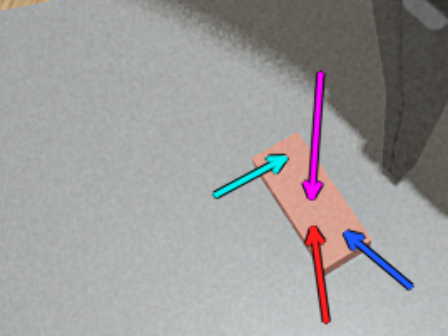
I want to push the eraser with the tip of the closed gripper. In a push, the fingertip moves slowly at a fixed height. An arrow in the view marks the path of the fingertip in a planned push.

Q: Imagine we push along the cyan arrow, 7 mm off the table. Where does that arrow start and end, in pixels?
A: From (216, 194) to (284, 158)

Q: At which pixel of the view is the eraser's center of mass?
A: (311, 203)

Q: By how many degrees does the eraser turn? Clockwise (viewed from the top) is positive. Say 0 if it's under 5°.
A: 27
